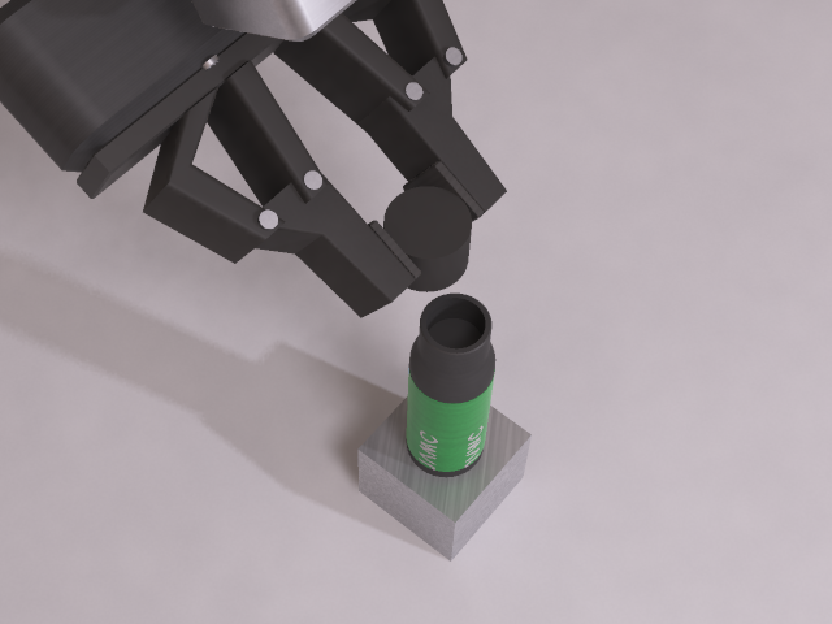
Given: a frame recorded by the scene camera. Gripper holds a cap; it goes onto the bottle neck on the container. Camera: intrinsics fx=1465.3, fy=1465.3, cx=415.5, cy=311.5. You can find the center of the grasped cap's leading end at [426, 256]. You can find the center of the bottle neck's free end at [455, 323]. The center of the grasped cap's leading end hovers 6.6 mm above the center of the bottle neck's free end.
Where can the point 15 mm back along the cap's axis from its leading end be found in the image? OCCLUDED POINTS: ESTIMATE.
[427, 222]

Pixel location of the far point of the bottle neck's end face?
[457, 292]

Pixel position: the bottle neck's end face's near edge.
[454, 354]

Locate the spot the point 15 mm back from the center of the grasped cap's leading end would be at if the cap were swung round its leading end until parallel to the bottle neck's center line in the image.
[427, 222]

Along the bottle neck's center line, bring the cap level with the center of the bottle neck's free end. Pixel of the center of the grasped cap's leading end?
[425, 270]

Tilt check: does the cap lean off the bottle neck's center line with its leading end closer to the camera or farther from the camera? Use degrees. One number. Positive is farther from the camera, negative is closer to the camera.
0

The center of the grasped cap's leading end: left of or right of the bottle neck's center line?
Left

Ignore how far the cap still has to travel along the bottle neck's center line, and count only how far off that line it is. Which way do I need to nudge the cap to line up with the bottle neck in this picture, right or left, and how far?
Right, 8.7 mm

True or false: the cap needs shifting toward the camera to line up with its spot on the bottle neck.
True

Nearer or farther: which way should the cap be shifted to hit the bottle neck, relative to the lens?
Nearer
